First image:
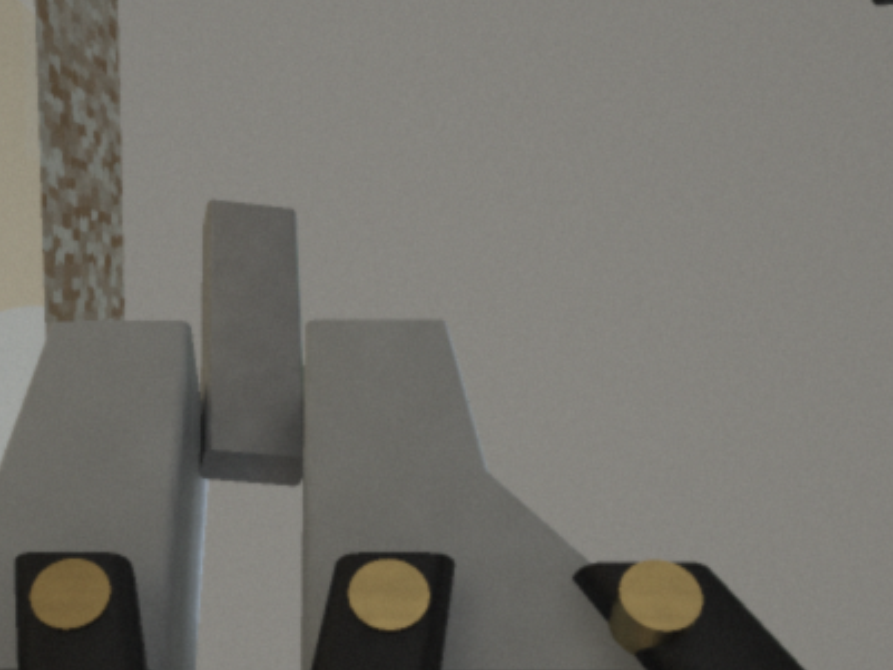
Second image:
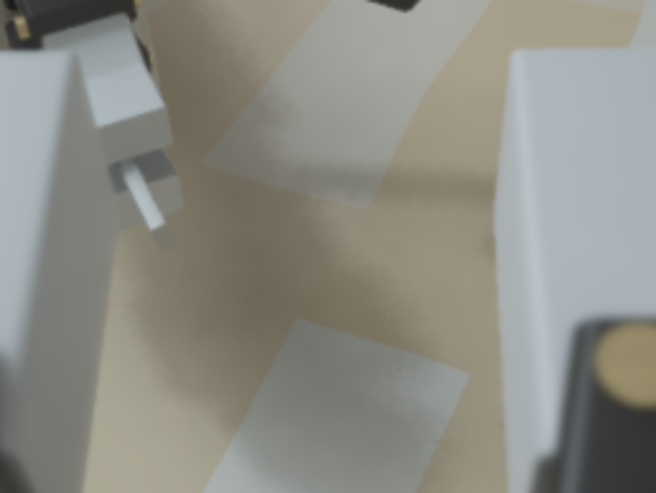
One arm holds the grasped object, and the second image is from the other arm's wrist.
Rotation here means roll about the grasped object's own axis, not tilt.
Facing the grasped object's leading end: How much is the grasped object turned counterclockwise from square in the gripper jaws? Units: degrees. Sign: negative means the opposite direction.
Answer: 12
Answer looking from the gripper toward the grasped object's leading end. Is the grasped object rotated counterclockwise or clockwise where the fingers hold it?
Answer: Clockwise
